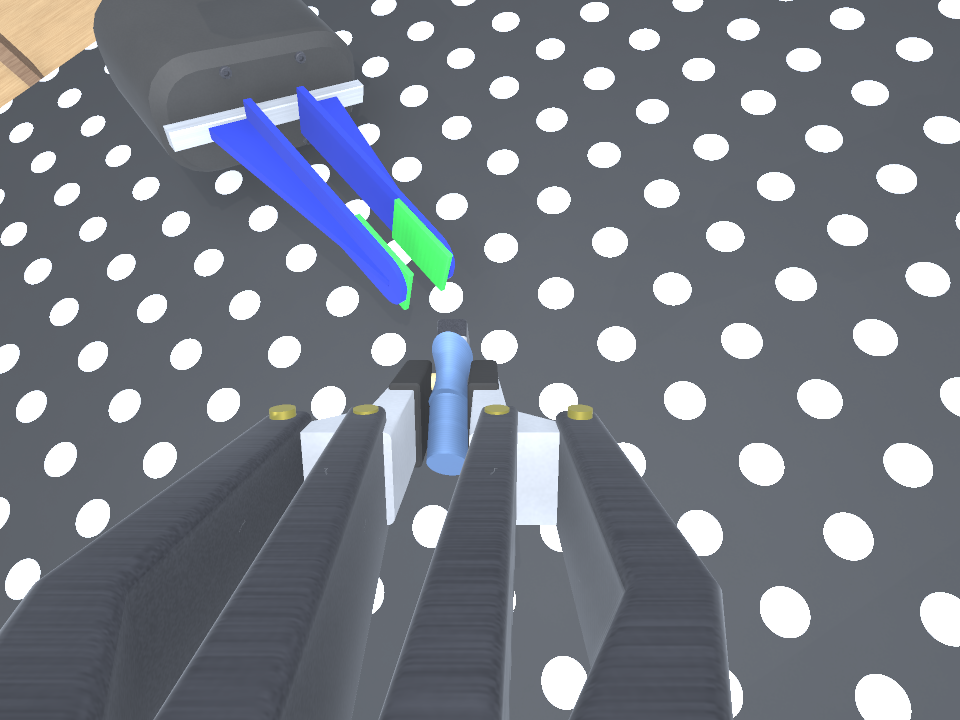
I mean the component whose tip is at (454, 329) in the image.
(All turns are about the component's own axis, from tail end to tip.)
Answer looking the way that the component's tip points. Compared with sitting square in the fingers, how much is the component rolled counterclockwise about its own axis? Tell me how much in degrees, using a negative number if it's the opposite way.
2
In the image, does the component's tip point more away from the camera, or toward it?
away
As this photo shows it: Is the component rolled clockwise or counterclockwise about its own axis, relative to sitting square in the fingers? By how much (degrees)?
2° counterclockwise
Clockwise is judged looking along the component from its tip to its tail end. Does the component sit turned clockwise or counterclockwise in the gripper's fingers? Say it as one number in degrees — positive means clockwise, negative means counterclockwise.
2
